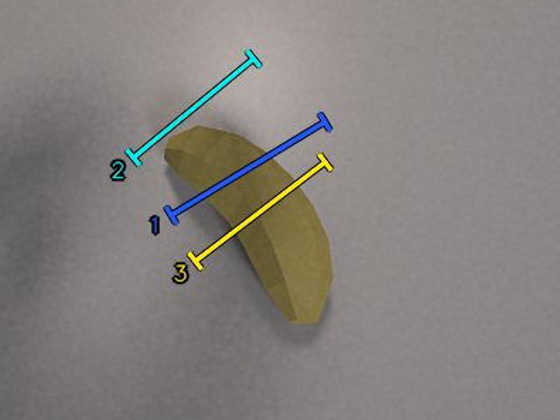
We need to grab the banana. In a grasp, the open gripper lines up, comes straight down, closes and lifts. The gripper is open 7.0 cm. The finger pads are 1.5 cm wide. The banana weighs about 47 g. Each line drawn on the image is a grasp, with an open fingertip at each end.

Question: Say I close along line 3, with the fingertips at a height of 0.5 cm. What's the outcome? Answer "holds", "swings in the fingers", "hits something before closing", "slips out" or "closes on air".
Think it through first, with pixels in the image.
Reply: Open fingertips: [195, 261] and [325, 162]
Way in: clear.
The fingers overlap it by 2.3 cm from their tips.
Width at the pads: 3.2 cm
Once gripped, the pads press on it head-on.
Weight: about 47 g
Center of mass: [254, 204], 0.3 cm horizontally from the middle of where it's gripped
The pads can hold that.
Answer: holds
